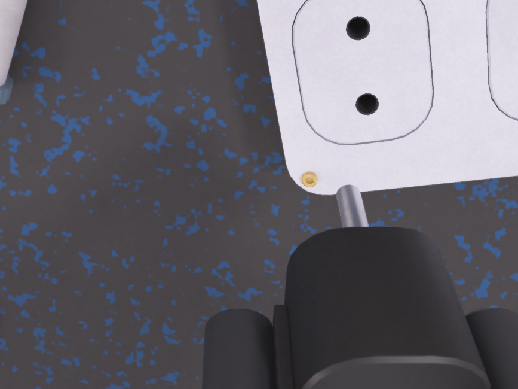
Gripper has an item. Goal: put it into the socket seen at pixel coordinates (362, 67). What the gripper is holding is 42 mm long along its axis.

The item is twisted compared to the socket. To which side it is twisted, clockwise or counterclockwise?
Clockwise
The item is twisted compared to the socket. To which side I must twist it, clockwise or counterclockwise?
Counterclockwise
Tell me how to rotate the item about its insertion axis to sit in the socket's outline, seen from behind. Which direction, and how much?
Counterclockwise, 12 degrees
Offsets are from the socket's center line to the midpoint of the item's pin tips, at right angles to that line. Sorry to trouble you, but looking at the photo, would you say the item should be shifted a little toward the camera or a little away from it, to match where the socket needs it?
toward
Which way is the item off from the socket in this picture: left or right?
left
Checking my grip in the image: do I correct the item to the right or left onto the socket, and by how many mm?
Right, 6.0 mm
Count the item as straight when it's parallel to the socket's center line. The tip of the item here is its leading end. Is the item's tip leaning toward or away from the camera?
It's leaning toward the camera.
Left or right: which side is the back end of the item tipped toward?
Right
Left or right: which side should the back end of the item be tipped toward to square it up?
Left
